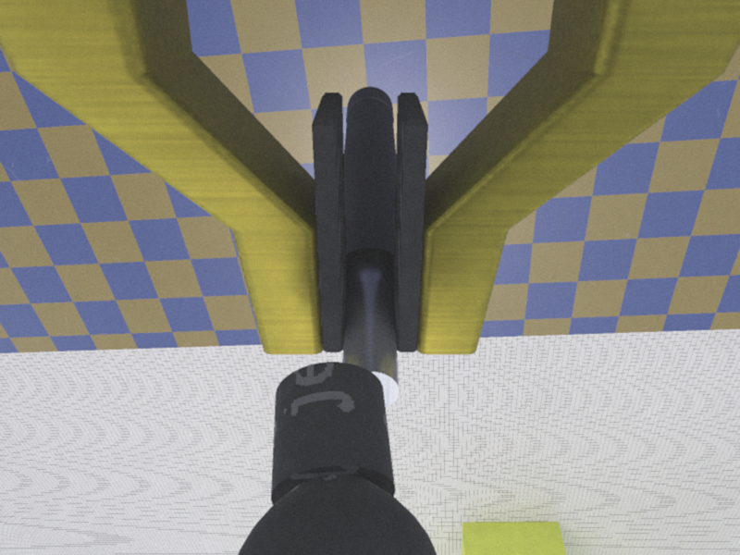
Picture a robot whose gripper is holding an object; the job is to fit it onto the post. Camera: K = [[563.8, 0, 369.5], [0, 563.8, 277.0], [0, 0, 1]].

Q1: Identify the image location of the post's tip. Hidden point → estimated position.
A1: (369, 392)
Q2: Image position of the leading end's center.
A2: (329, 392)
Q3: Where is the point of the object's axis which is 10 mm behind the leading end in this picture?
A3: (333, 490)
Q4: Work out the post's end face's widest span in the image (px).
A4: 58 px
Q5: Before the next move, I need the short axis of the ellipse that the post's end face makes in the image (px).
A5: 39 px
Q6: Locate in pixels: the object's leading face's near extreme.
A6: (330, 359)
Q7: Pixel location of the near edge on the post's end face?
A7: (371, 371)
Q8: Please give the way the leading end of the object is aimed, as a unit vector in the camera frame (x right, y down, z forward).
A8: [-0.08, -0.69, 0.71]
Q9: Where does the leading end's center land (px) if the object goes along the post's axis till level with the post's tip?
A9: (331, 365)
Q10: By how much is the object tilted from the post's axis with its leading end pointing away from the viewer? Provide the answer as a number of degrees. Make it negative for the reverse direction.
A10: -7
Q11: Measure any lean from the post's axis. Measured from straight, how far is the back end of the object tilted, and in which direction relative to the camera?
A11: 7°, away from the camera
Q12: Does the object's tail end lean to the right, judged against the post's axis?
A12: yes
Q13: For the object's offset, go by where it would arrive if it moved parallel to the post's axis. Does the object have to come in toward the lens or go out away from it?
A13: out
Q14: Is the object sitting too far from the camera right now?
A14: No
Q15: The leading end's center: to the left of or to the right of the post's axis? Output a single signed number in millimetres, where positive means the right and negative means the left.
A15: -4.1
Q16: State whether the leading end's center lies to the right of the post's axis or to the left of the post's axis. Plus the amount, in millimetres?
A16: left, 4.1 mm
